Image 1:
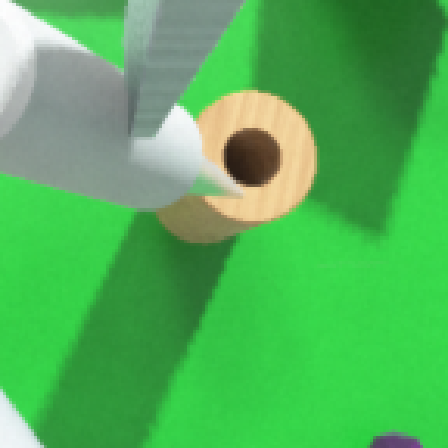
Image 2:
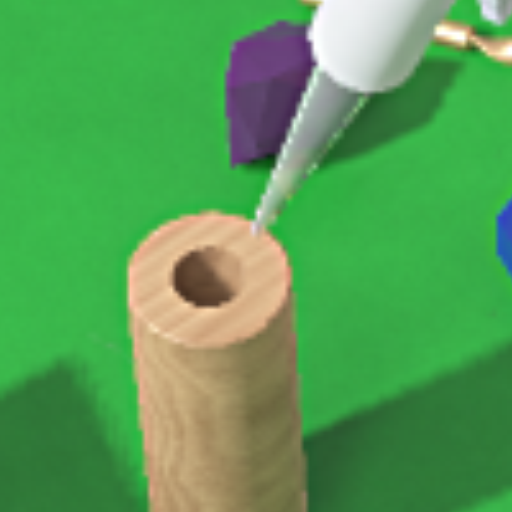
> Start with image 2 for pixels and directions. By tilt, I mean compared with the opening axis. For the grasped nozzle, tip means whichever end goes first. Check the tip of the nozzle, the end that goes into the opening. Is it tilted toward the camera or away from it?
Away from it
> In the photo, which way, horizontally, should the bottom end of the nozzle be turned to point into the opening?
Right
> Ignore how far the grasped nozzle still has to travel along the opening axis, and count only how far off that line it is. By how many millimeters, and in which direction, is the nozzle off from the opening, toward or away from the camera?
3 mm away from the camera
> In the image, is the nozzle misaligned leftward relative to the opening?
No
